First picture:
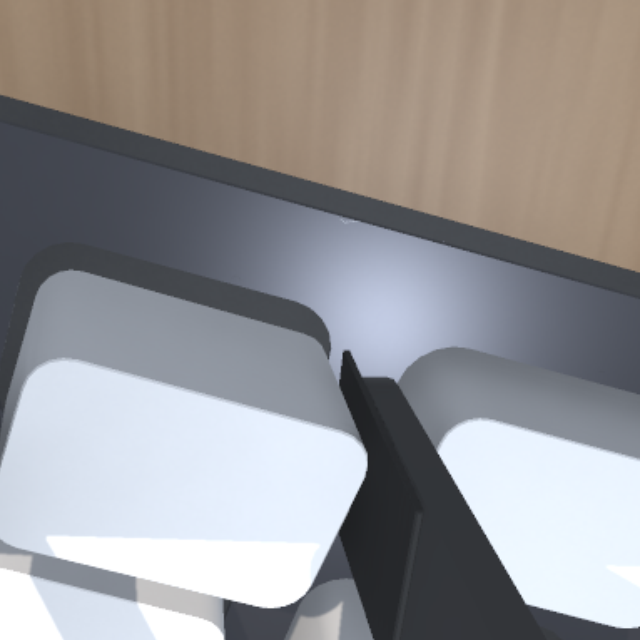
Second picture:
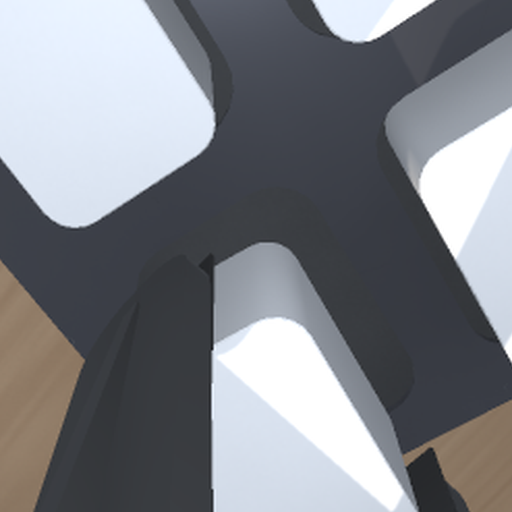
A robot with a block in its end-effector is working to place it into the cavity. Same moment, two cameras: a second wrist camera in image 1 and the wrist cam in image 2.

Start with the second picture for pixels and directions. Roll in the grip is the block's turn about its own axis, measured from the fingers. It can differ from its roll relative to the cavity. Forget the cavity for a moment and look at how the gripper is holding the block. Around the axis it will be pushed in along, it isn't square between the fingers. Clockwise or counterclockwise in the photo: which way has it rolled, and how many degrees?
clockwise, 16 degrees
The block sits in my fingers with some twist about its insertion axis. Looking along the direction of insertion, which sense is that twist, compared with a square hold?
Clockwise
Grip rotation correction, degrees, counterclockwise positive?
+16°
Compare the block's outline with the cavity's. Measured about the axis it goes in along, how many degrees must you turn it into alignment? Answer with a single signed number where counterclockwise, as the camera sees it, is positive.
+2 degrees
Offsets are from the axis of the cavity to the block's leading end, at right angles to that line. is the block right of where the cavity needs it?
no
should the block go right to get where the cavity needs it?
yes
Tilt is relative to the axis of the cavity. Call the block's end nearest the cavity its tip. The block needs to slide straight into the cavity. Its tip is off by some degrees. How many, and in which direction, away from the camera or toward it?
4 degrees, away from the camera.
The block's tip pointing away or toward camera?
away
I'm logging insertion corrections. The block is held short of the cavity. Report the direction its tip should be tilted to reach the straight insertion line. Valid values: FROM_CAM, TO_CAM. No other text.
TO_CAM
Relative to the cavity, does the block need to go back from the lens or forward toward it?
Forward toward the lens, 1.2 mm.
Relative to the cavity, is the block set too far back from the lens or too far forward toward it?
Too far back from the lens, 1.2 mm.
